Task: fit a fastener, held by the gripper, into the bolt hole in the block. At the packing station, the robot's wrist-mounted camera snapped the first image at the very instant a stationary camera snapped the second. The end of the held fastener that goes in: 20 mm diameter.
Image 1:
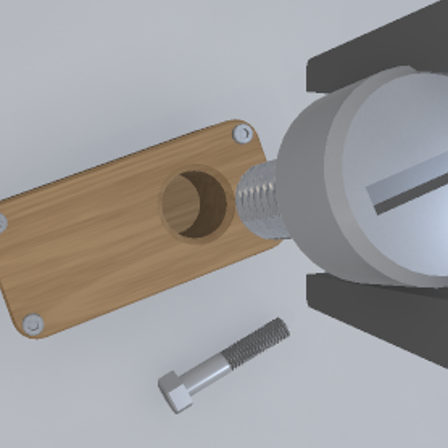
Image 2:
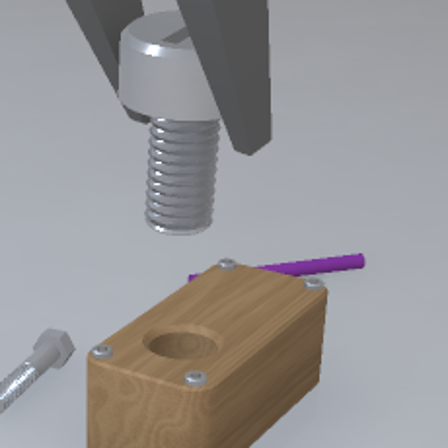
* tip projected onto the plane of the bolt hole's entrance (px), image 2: [173, 346]
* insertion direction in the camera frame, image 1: [-0.15, 0.03, 0.99]
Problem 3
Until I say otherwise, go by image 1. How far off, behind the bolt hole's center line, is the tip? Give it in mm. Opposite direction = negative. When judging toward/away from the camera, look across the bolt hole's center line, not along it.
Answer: +5.1
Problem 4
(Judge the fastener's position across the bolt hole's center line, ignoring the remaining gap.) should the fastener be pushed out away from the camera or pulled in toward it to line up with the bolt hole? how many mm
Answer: pulled in toward the camera, 5.1 mm
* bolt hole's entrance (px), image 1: [196, 204]
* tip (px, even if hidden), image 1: [270, 201]
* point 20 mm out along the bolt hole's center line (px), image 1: [220, 204]
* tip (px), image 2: [178, 222]
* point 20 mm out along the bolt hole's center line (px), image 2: [186, 282]
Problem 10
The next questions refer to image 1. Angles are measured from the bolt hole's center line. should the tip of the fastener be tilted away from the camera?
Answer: yes
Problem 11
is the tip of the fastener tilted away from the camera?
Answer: no
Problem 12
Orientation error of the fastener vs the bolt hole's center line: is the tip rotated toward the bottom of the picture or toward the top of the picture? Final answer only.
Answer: down
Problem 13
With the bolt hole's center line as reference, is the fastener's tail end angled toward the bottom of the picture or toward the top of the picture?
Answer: up
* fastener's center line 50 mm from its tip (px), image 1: [404, 178]
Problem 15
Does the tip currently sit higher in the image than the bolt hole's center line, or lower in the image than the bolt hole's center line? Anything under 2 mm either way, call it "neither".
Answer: neither
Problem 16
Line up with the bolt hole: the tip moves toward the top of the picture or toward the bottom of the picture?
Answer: down
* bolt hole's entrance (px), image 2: [183, 341]
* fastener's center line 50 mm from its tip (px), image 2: [189, 56]
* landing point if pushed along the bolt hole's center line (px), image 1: [212, 200]
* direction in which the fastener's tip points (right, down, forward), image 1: [-0.19, 0.11, 0.98]
